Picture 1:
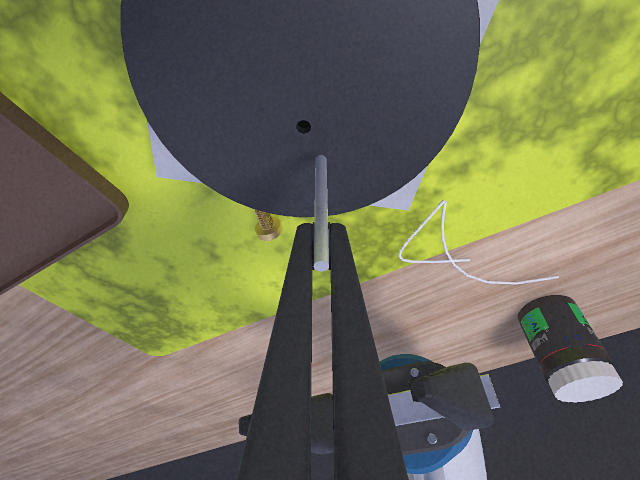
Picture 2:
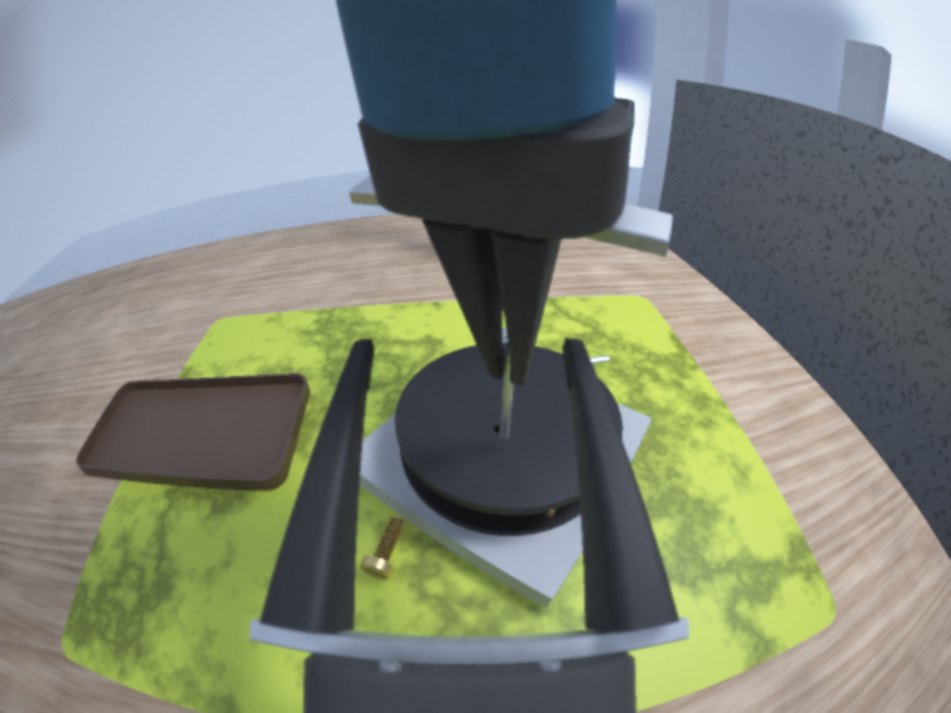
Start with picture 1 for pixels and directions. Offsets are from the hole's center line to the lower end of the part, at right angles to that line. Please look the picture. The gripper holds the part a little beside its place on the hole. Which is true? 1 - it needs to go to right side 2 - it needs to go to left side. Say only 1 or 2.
2
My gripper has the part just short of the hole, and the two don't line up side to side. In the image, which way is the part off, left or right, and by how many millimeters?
Right, 8.3 mm
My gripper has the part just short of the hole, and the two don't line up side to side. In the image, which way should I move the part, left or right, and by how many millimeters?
Left, 8.3 mm
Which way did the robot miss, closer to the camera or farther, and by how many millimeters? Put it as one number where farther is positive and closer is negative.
+11.0 mm
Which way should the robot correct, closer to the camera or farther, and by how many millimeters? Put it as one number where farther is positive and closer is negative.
-11.0 mm
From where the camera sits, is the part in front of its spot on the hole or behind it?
behind
